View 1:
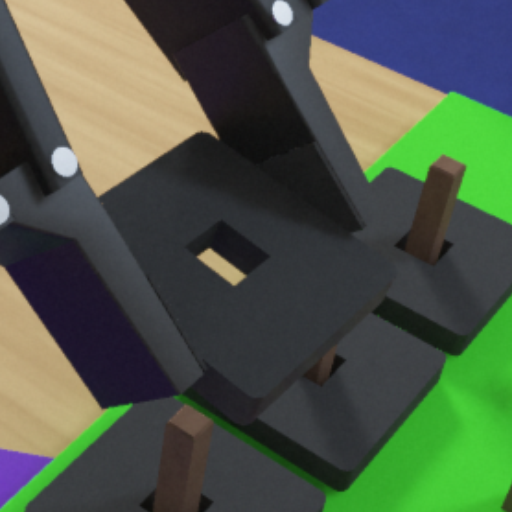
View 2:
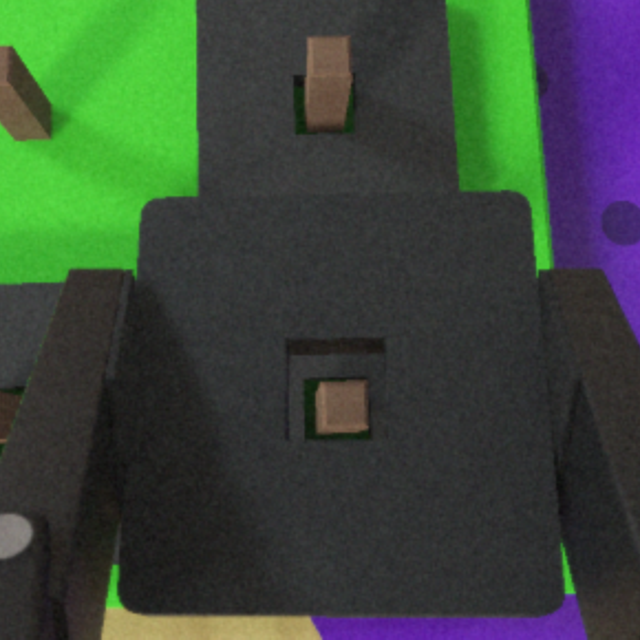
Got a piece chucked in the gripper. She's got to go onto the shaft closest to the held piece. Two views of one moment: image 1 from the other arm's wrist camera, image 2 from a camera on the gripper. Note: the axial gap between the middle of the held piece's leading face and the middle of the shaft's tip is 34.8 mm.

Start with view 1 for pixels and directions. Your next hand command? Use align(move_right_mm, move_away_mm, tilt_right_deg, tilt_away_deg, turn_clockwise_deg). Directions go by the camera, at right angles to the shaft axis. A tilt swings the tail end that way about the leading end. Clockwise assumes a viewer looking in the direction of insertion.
align(-0.3, -2.8, -10, 1, -2)
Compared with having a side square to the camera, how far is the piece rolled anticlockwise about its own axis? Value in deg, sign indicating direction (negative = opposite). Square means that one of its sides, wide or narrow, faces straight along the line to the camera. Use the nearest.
-20.4
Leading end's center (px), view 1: x=215, y=280
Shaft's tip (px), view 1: x=190, y=420
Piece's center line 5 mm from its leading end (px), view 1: x=223, y=261
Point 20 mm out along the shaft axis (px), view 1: x=202, y=349
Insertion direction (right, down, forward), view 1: [-0.03, 0.75, 0.66]
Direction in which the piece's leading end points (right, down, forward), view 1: [-0.19, 0.70, 0.69]
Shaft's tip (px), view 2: x=345, y=404
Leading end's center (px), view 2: x=337, y=402
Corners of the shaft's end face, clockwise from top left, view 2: x=325, y=385, x=363, y=384, x=365, y=424, x=326, y=425
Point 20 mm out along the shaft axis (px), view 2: x=352, y=398
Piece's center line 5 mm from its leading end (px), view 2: x=336, y=393
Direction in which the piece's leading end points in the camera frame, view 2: [0.07, 0.42, 0.90]
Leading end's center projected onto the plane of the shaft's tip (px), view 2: x=327, y=413
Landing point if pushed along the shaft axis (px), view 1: x=193, y=410
